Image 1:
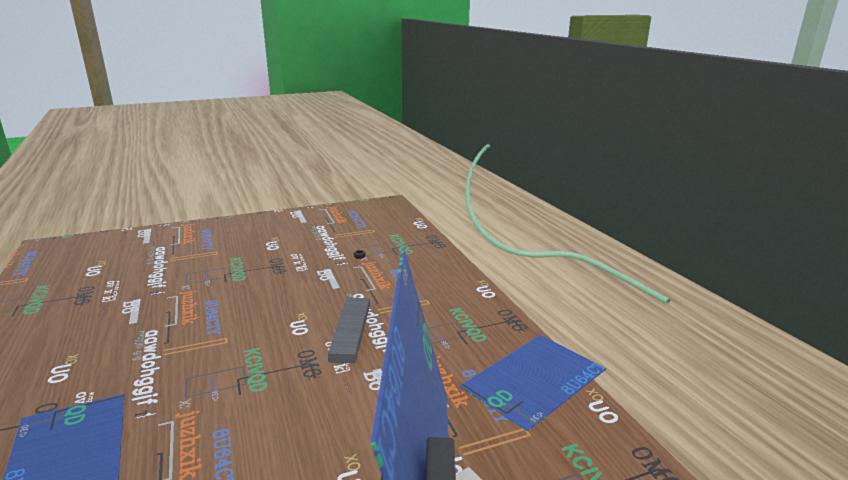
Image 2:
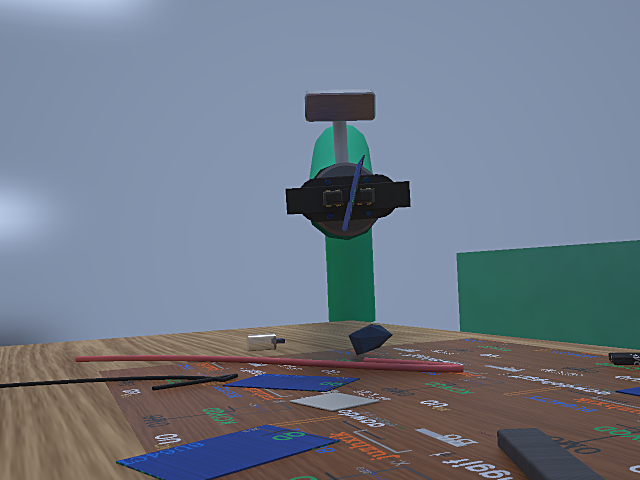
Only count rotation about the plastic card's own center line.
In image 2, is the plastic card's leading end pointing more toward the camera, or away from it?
Toward

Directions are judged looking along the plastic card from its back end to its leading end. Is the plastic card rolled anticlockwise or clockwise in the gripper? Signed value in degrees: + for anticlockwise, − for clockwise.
16.5
